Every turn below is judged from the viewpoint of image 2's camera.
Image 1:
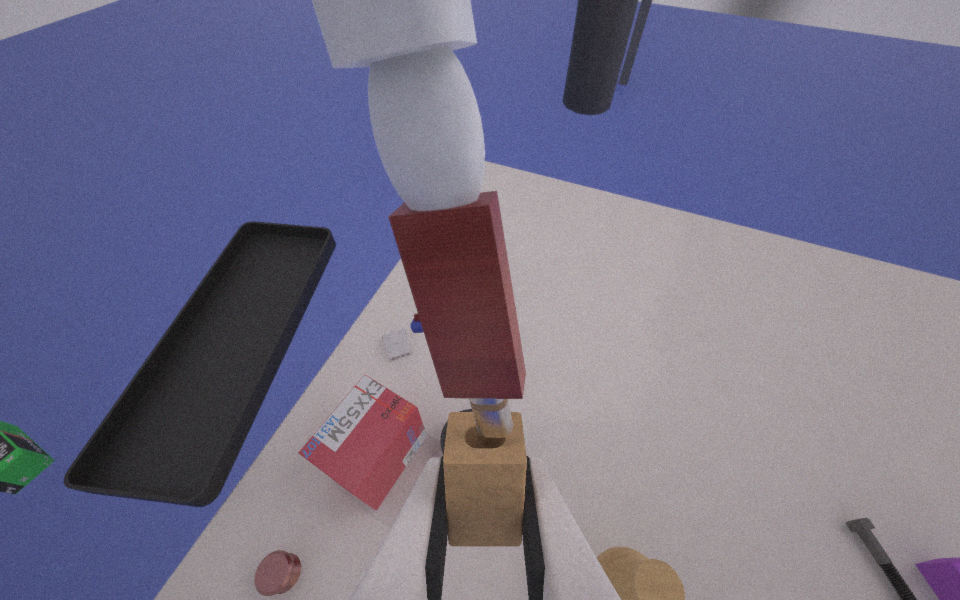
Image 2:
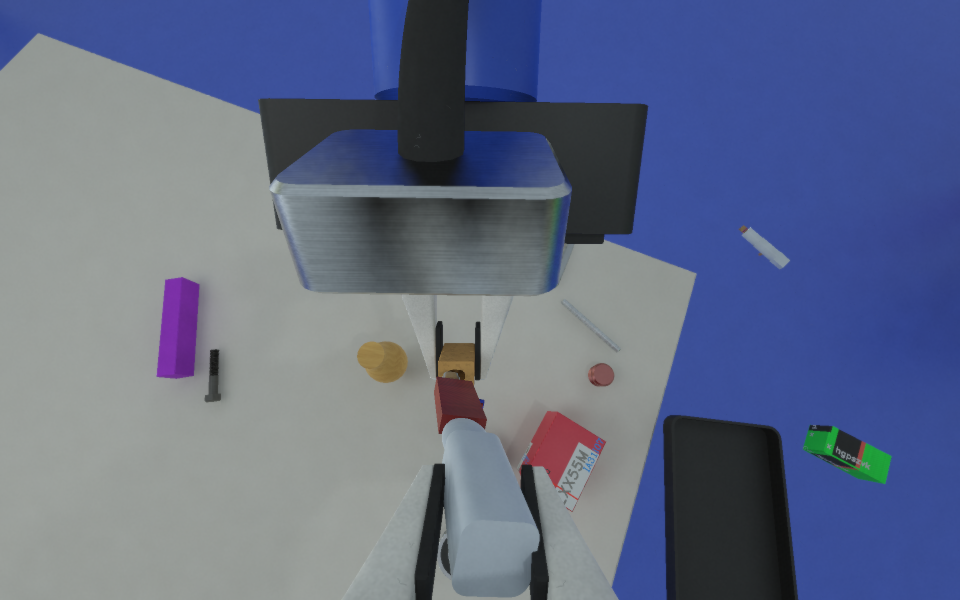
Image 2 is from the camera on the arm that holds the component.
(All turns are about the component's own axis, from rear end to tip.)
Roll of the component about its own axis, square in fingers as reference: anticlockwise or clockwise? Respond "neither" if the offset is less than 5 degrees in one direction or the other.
clockwise
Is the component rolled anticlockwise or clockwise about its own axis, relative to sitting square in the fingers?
clockwise
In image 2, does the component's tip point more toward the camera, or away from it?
away
